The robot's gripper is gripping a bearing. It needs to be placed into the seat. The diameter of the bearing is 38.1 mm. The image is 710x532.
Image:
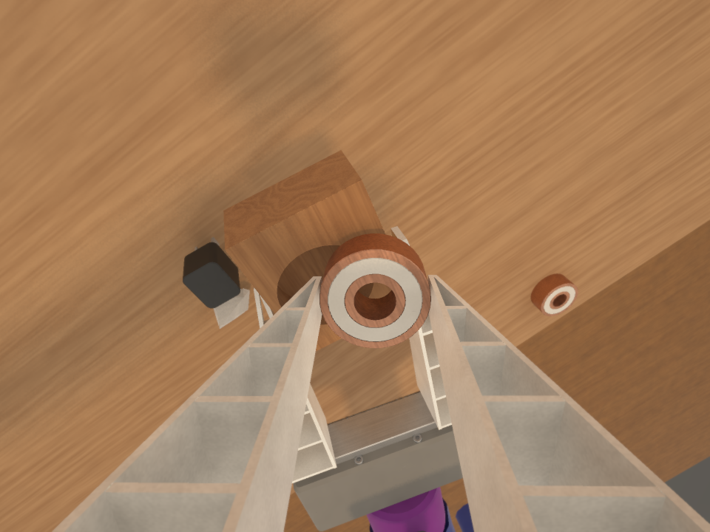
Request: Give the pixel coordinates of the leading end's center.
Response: x=374, y=281
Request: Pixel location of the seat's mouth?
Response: x=326, y=287
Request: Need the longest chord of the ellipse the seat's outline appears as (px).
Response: 99
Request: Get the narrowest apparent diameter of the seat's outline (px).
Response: 77
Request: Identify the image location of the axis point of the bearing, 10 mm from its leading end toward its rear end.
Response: x=374, y=293
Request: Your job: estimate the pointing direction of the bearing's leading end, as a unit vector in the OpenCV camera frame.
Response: [0.03, -0.40, 0.92]
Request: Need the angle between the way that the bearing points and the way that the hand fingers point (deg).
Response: 0
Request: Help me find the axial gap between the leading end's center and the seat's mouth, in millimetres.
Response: 9
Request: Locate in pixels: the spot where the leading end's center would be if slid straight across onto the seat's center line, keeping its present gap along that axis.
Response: x=331, y=302
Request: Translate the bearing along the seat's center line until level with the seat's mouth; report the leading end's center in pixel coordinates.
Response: x=367, y=267
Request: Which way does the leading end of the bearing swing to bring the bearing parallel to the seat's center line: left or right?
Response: left
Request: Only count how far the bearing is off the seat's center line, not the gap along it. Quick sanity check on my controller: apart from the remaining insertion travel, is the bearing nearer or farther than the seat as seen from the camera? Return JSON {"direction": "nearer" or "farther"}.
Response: {"direction": "nearer"}
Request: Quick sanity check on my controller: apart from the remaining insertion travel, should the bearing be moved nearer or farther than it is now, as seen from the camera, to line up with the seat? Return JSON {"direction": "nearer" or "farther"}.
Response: {"direction": "farther"}
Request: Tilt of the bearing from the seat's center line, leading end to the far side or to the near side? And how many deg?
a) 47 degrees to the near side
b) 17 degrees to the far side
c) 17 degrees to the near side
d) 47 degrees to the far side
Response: b
